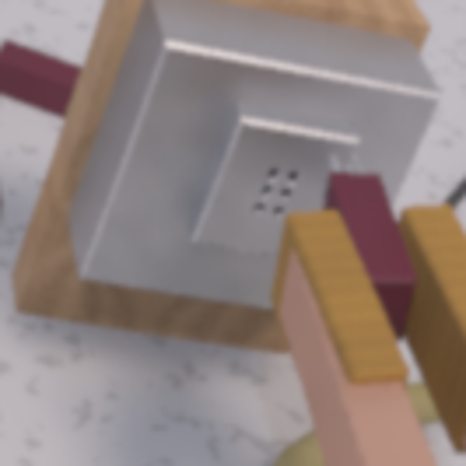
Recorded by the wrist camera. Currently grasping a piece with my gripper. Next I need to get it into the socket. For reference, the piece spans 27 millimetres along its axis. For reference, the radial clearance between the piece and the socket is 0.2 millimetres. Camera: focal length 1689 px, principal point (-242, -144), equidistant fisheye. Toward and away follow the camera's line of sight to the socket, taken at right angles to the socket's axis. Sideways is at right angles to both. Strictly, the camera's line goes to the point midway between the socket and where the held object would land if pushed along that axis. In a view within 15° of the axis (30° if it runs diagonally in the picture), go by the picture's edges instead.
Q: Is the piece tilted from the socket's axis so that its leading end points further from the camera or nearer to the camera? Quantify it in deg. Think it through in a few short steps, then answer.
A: If it were straight, the piece would be seen about 37° from end-on
It's seen about 35° from end-on
Its back end leans 37 - 35 = 2° nearer to the camera, so its leading end points further from the camera
So: 2 degrees further
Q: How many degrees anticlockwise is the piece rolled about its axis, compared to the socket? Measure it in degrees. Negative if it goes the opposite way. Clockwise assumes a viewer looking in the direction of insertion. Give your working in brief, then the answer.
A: Across its leading end, its midline runs from (326, 175) to (352, 175)
Matched to the socket, that would run from (327, 172) to (351, 177)
So it's rolled about 12° anticlockwise
So: 12
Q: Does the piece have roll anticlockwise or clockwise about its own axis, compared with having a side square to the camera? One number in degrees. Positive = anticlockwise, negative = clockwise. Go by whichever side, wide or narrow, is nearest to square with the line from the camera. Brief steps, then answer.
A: Across its leading end, its midline runs from (326, 175) to (352, 175)
Square to the camera, that would run from (326, 179) to (352, 170)
So it's rolled about 24° clockwise
So: -24
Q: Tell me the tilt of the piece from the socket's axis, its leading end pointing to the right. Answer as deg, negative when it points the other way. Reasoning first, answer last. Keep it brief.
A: Leading end at (339, 175)
20 mm back along its center line: (370, 272)
If it were straight, that would be at (381, 274)
The difference has a component of 9.7 px to the left
At about 9.06 px/mm, that's 9.7 / 9.06 = 1.1 mm
Its back end leans asin(1.1 / 20) = 3° that way, so its leading end points to the right
So: 3
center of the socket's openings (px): (276, 193)
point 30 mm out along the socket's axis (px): (332, 349)
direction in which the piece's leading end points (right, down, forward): [0.12, -0.37, 0.92]
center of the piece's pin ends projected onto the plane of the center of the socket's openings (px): (336, 168)
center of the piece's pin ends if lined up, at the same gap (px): (278, 199)
